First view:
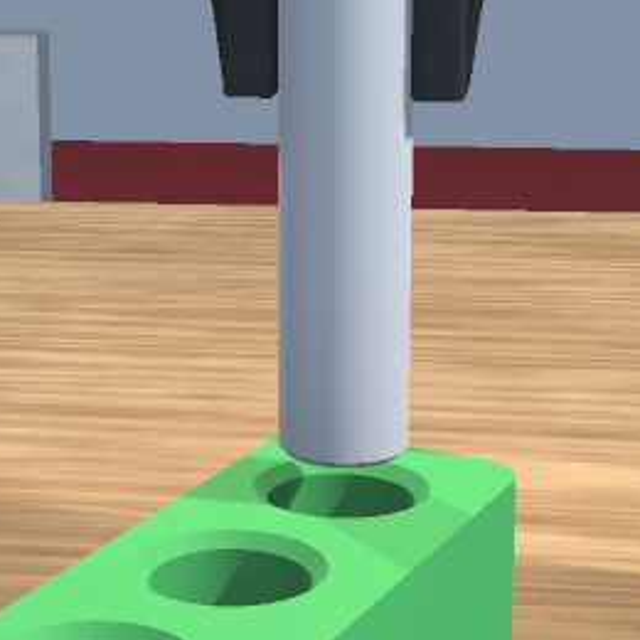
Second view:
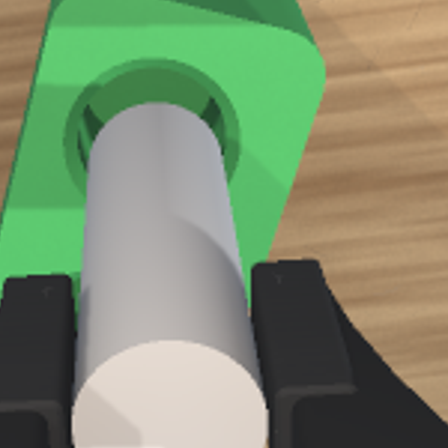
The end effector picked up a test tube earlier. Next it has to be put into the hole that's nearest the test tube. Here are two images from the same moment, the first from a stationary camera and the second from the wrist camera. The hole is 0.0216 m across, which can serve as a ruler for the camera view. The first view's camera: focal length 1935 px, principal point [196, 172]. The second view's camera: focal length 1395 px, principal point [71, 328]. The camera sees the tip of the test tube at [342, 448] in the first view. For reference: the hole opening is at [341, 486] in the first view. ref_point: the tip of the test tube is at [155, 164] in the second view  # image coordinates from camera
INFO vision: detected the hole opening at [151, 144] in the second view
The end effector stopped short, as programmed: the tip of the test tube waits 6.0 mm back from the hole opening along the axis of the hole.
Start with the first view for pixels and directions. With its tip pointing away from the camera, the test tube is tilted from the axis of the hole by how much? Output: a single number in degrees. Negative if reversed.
0

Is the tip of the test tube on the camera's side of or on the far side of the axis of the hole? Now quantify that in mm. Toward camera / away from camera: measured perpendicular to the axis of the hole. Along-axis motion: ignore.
0.8 mm to the camera's side
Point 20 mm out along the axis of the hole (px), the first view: [342, 353]
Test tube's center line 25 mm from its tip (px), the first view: [344, 279]
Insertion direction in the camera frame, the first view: [0.01, 0.98, 0.19]
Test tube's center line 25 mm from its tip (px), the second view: [159, 235]
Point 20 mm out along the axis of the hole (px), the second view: [154, 196]
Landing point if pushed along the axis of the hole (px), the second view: [154, 149]
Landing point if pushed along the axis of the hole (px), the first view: [342, 488]
